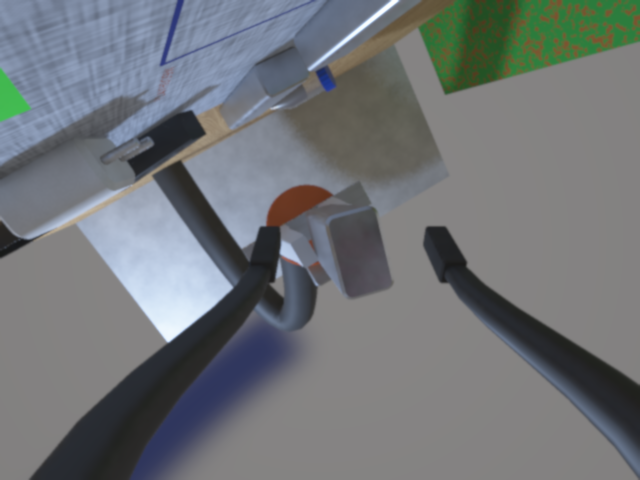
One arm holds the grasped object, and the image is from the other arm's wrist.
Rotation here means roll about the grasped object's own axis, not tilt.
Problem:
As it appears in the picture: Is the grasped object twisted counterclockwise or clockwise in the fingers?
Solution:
Clockwise
